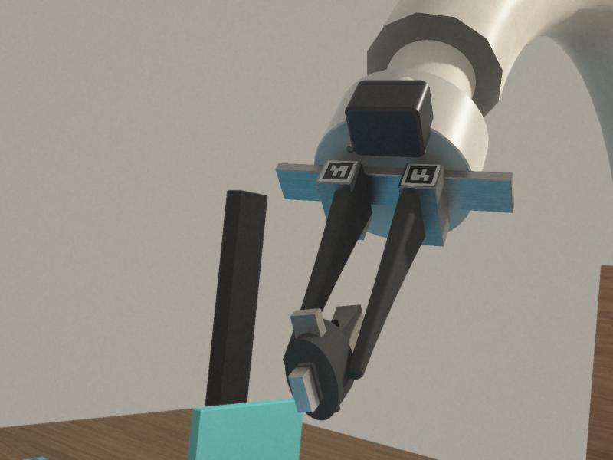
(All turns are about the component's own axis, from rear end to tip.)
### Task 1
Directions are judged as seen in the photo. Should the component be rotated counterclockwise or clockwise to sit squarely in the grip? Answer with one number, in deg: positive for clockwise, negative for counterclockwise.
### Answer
12
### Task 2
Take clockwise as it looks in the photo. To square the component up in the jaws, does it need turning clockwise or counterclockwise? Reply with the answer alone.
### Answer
Clockwise
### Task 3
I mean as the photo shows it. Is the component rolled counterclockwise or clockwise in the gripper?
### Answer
Counterclockwise
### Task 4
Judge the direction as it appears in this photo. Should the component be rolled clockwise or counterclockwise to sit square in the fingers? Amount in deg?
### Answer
Clockwise, 12°
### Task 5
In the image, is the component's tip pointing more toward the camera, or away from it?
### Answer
Toward
